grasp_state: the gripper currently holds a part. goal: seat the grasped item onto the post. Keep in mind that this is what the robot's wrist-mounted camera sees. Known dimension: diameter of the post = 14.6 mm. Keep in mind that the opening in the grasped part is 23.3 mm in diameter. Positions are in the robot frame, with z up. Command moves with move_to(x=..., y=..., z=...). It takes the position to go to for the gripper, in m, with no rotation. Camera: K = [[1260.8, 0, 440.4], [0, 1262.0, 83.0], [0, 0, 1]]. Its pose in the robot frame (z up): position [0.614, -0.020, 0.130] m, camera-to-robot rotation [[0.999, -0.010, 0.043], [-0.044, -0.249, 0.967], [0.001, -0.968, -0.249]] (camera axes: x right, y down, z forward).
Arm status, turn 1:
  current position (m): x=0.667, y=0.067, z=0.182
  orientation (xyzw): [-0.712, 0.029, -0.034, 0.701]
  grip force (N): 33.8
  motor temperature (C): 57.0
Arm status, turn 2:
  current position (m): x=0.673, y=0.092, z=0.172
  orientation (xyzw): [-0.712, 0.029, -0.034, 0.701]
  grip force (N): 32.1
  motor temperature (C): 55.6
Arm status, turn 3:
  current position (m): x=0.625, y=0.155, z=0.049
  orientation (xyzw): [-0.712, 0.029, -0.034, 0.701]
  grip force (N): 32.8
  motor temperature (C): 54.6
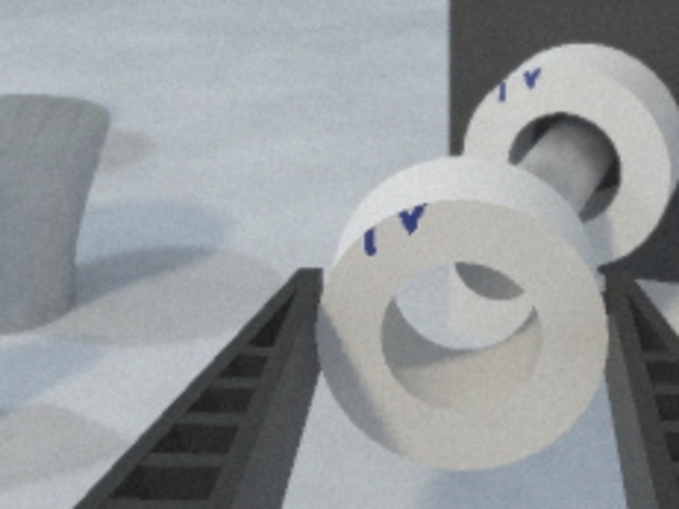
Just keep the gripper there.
move_to(x=0.625, y=0.155, z=0.049)

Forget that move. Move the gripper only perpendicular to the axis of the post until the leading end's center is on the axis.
move_to(x=0.628, y=0.154, z=0.051)

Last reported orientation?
[-0.712, 0.029, -0.034, 0.701]

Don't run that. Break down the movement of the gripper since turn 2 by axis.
x=-0.048, y=0.063, z=-0.123
